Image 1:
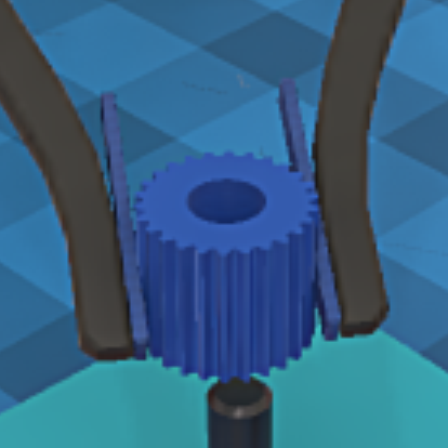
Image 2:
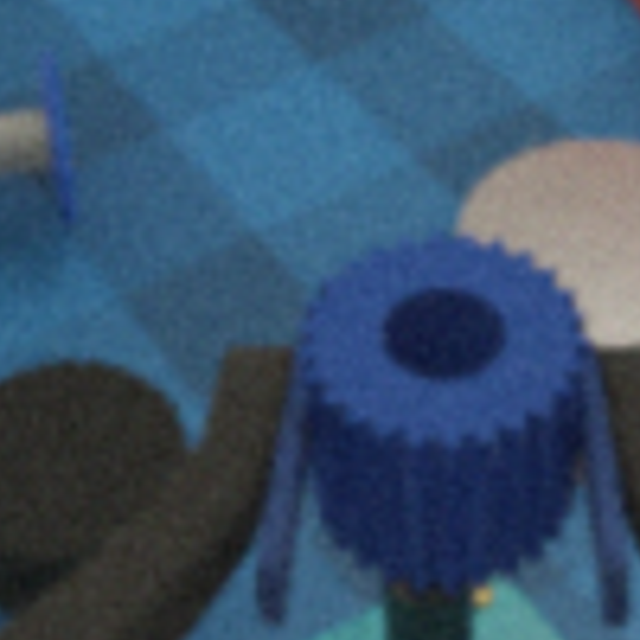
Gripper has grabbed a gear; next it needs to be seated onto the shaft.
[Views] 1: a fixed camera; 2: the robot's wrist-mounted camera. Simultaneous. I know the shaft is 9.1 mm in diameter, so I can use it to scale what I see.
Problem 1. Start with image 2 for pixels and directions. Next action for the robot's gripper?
Shift the gear 1.7 mm to the left. Then push it straight on.
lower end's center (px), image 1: [227, 326]
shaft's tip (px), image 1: [239, 390]
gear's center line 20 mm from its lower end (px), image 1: [226, 203]
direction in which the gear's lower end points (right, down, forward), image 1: [-0.02, 0.83, 0.56]
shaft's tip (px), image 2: [427, 559]
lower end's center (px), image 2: [444, 484]
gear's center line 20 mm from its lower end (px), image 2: [443, 335]
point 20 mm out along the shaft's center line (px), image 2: [424, 426]
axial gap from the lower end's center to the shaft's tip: 11.5 mm
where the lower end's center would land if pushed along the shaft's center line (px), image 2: [445, 557]
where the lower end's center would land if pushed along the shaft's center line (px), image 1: [227, 392]

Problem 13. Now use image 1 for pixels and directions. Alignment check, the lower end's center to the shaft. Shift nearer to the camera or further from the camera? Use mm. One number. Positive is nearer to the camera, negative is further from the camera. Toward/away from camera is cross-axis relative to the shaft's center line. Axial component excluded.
-0.5
